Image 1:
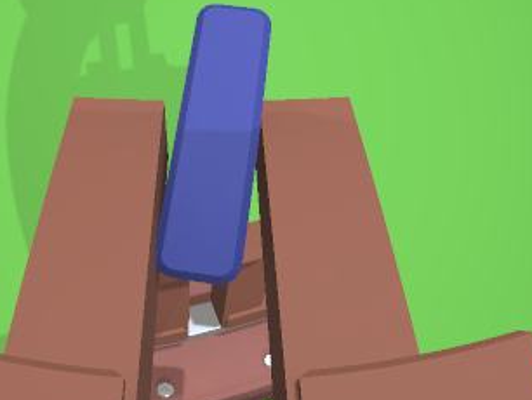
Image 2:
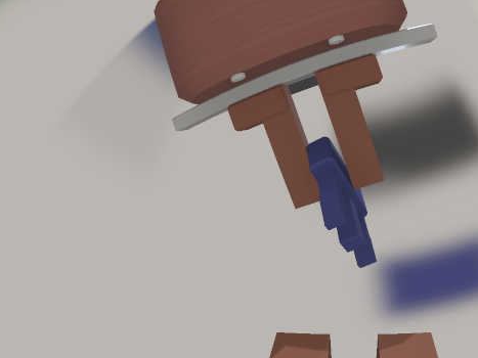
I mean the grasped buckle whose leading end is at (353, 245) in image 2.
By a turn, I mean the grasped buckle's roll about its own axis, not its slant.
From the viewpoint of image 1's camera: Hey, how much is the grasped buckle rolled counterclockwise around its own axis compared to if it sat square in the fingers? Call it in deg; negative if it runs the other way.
-8
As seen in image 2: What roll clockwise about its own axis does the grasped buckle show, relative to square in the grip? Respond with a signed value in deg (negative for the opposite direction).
-8
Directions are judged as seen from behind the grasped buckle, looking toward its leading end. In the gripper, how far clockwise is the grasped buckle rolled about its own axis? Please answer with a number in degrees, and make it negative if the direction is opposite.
+8
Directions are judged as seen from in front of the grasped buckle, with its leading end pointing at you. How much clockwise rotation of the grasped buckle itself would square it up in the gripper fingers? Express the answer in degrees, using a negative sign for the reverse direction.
+8
